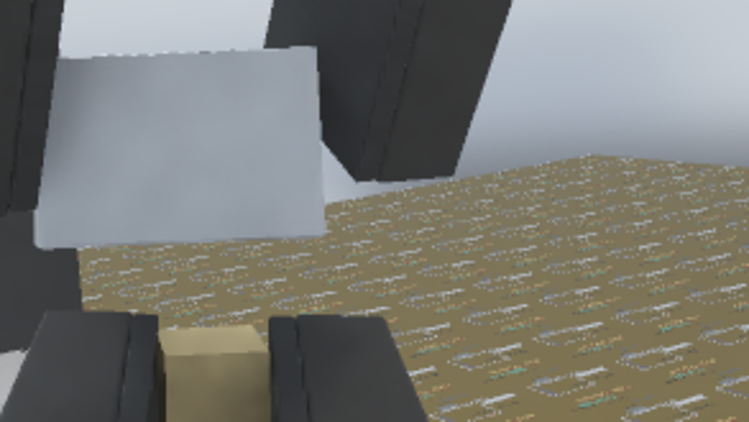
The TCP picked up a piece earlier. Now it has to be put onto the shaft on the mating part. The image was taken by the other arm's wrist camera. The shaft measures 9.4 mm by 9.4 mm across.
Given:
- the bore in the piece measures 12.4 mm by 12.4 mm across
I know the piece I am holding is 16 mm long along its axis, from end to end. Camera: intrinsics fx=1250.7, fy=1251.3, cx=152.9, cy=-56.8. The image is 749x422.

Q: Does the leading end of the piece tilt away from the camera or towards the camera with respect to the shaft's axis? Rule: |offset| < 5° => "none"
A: none

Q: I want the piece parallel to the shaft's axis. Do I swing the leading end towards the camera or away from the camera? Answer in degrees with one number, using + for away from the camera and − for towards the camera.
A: 2

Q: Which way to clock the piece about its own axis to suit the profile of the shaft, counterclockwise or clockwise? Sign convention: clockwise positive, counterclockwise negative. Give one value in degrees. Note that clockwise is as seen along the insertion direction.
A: -6

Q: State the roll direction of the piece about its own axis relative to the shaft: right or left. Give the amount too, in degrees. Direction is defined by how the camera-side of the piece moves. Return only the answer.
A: left, 6°

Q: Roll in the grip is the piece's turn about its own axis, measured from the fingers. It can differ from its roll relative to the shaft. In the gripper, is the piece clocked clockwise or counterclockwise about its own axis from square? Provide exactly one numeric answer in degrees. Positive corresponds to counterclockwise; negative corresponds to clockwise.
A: -22

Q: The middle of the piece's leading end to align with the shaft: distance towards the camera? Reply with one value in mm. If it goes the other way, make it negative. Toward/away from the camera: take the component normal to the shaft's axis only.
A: 0

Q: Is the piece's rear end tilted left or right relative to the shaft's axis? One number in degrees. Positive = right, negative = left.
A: -1
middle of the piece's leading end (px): (179, 223)
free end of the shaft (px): (210, 340)
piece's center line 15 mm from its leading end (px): (172, 61)
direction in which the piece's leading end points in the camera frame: [0.04, 1.00, -0.08]
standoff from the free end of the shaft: 11 mm
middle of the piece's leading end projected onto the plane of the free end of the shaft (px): (182, 341)
